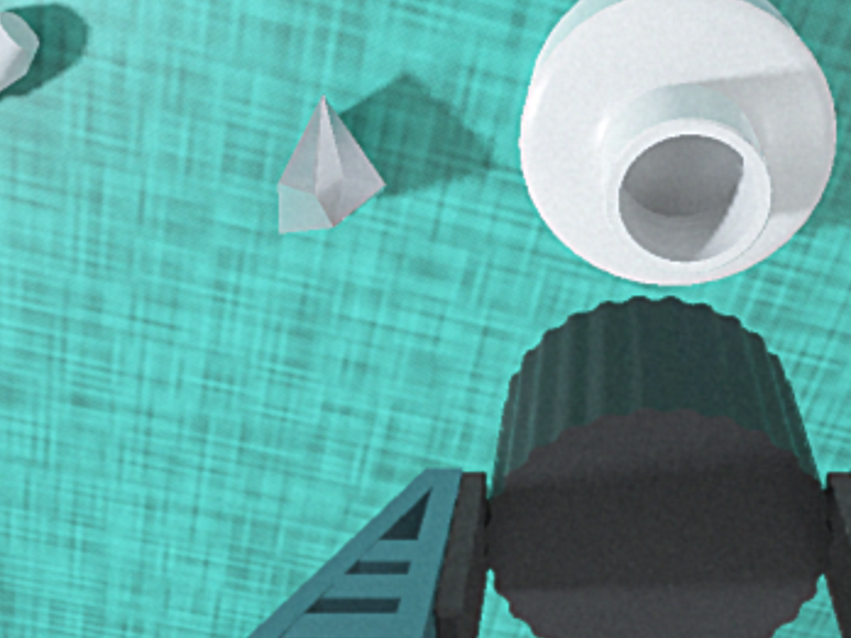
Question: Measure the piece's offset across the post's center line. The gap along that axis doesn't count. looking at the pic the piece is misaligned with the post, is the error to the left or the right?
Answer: to the left
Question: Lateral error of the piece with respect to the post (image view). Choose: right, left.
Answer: Left
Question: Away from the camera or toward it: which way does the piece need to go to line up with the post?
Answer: toward
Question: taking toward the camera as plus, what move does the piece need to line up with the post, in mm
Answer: +5.8 mm
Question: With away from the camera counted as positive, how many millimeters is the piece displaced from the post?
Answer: 5.8 mm
